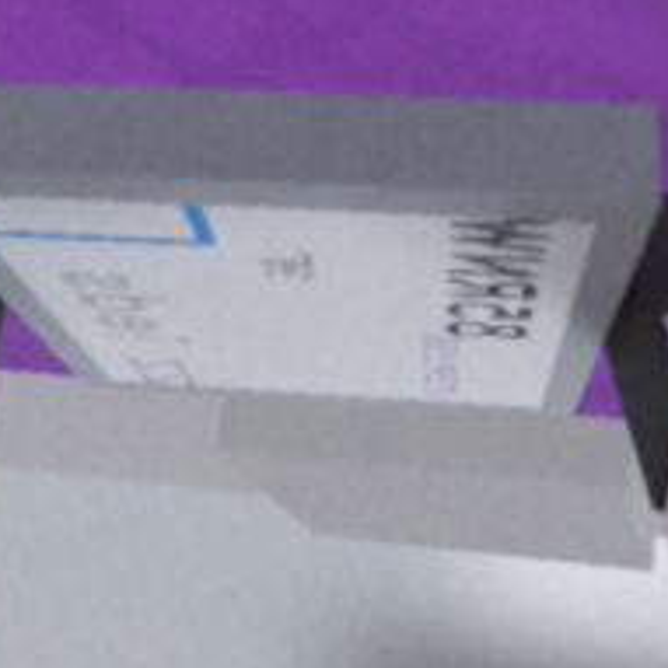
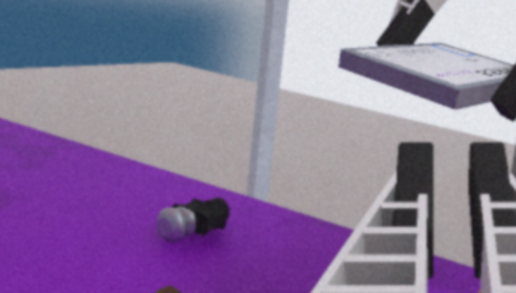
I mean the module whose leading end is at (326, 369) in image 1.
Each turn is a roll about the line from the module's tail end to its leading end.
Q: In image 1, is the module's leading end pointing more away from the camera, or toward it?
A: Away

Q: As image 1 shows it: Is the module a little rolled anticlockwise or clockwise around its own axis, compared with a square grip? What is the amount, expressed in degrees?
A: 5.1° clockwise
